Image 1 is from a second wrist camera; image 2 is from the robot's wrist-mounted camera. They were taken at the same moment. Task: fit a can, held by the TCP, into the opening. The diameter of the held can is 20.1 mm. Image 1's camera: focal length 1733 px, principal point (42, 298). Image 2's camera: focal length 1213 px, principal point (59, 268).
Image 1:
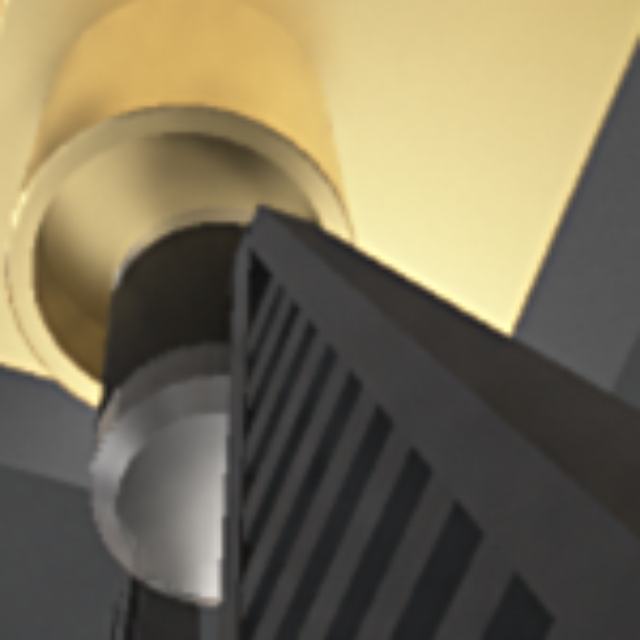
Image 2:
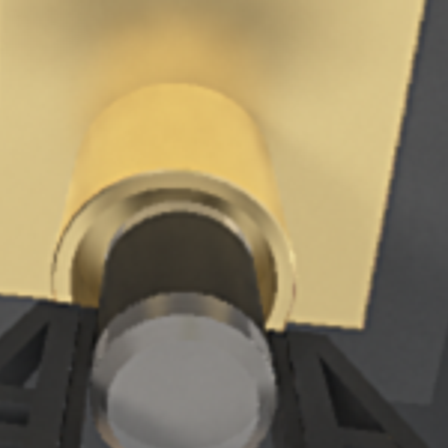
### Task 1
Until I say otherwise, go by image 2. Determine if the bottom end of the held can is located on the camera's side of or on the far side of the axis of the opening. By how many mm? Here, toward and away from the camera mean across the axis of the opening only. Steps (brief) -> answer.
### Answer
Image 2: leading end at (178, 265), opening at (172, 284)
Image 1: leading end at (217, 297), opening at (179, 274)
Let g be the gap along the axis, d the offset away from image 2's camera, and s the offset to the right in image 2
s ≈ 0.8 mm
In image 2 it looks -2.6 mm out along the axis: 0.42 g + 0.91 d = -2.6
In image 1 it looks 2.1 mm out along the axis: 0.39 g - 0.14 d + 0.91 s = 2.1
Solving: g = 2.1 mm, d = -3.8 mm
Answer: camera's side, 3.8 mm
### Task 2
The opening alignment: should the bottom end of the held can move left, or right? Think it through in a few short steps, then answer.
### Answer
Leading end at (178, 265), opening at (172, 284)
Gap along the axis ≈ 2.2 mm
Pushed straight in, it lands at (178, 259)
Its miss has a component of 5.5 px right
Scale that way ≈ 7.34 px/mm
Offset = 5.5 / 7.34 = 0.7 mm
Answer: left
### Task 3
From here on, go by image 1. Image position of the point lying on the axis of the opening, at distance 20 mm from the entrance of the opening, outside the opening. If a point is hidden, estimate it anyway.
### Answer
(176, 366)
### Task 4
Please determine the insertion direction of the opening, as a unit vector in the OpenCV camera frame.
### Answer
[0.09, -0.40, 0.91]
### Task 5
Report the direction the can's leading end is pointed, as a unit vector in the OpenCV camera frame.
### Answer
[0.08, -0.41, 0.91]
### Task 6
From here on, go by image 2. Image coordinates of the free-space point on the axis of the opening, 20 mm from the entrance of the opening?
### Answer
(172, 353)
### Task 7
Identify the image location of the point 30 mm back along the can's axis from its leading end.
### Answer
(181, 372)
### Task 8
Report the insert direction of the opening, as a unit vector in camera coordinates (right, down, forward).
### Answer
[0.08, -0.41, 0.91]
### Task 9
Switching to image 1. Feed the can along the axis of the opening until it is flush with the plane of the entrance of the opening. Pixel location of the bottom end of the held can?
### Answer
(217, 288)
